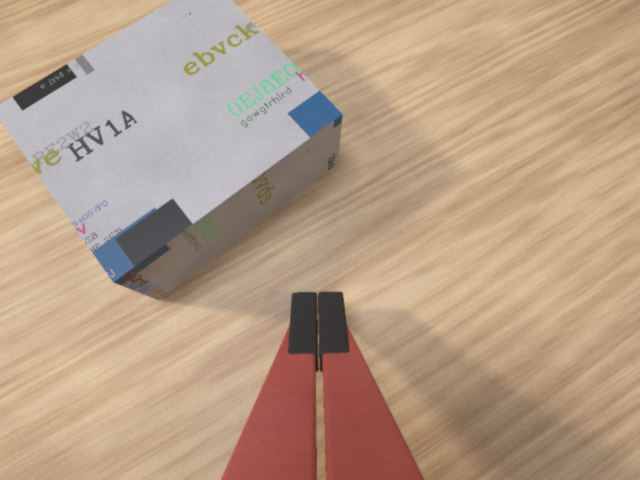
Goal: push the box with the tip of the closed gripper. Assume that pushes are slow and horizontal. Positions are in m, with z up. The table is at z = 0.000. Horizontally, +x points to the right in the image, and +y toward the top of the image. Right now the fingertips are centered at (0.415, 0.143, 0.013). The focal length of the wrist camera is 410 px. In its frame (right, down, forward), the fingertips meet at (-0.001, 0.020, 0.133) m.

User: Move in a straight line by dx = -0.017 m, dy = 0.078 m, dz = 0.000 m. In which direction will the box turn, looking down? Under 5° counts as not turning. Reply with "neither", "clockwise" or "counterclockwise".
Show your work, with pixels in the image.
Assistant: The push goes from (317, 300) to (272, 93).
In the image, it goes mostly up.
The center of mass is at (183, 139). Projected to the push's height, it's at (187, 144).
The push's line passes right of the center of mass.
Pushing up, right of the center of mass, turns it counterclockwise.
Answer: counterclockwise

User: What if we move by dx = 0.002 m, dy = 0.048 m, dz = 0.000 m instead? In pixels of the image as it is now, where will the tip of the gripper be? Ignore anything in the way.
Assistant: (322, 166)
